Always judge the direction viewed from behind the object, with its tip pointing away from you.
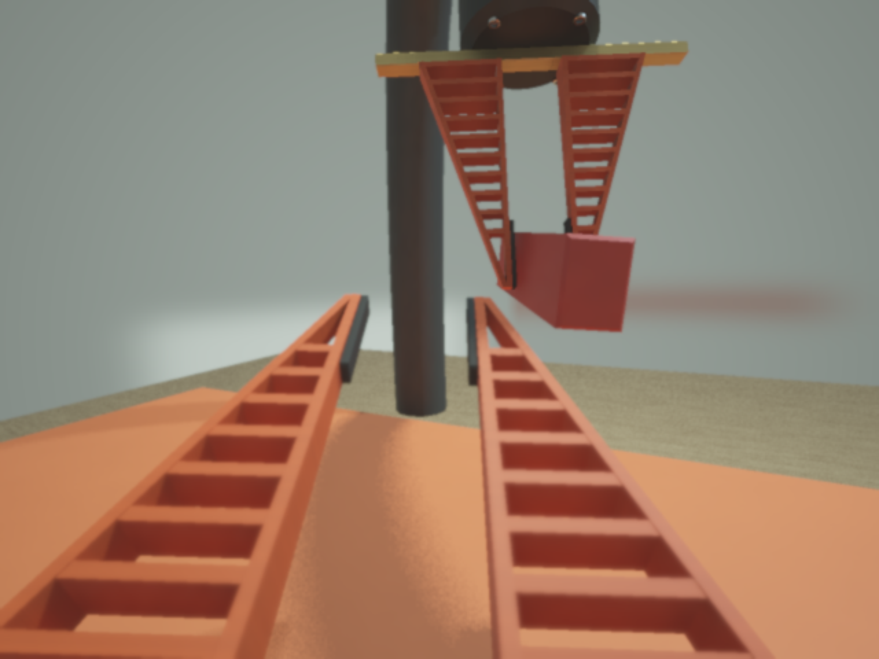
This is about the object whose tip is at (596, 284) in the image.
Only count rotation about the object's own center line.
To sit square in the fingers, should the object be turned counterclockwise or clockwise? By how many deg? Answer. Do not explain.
clockwise, 6 deg

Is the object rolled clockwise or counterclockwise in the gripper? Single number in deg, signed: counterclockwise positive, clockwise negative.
6
